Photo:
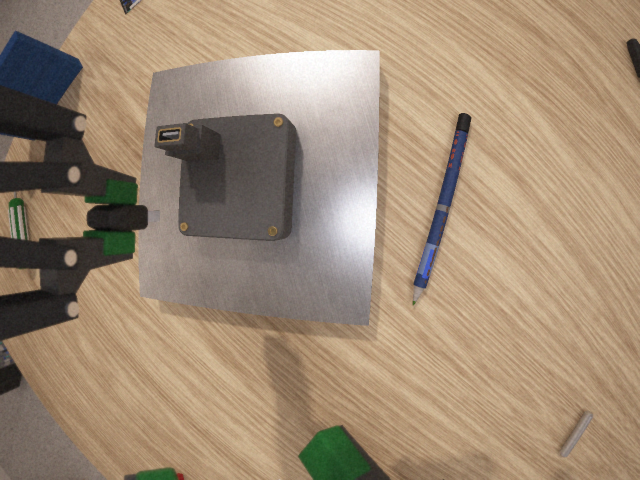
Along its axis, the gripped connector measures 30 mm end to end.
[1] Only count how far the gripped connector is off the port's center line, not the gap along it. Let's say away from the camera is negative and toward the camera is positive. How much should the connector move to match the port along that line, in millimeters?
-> -18 mm
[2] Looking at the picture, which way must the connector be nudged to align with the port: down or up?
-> Up
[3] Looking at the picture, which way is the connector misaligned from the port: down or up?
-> Down
